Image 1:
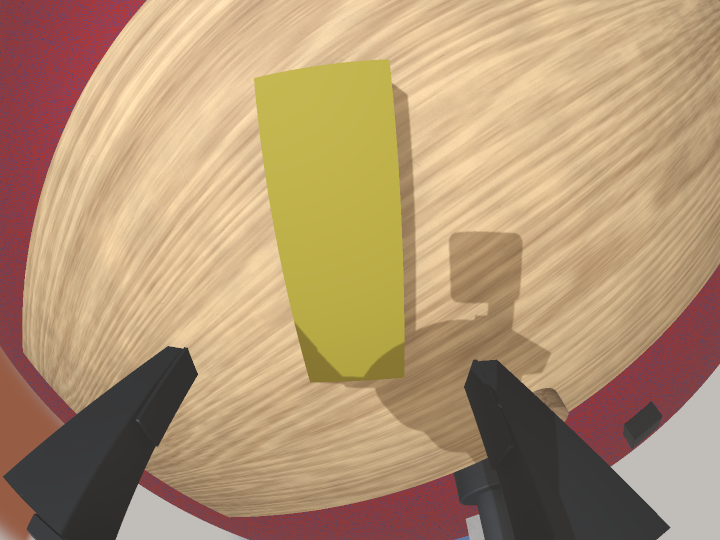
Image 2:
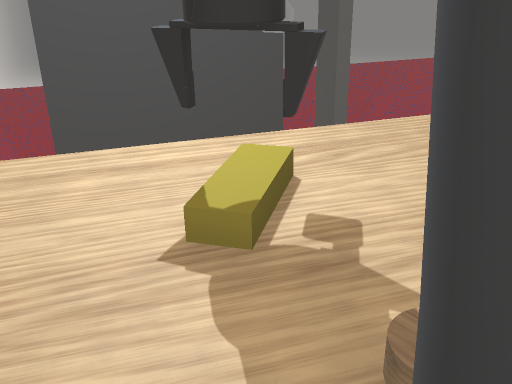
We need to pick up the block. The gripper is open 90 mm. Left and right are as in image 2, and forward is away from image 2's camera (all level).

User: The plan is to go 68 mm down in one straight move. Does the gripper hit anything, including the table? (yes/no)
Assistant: no
